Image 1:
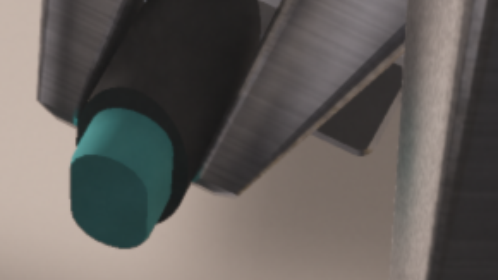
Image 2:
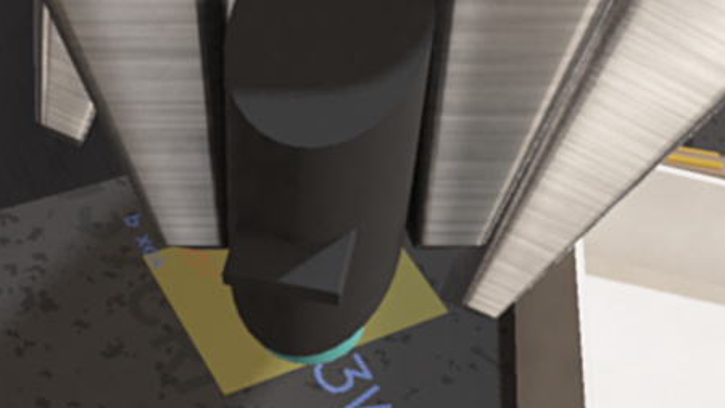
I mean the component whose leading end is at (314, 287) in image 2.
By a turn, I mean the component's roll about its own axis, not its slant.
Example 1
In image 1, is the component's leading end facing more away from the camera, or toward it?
Toward

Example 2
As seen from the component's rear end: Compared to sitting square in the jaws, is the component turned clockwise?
Yes
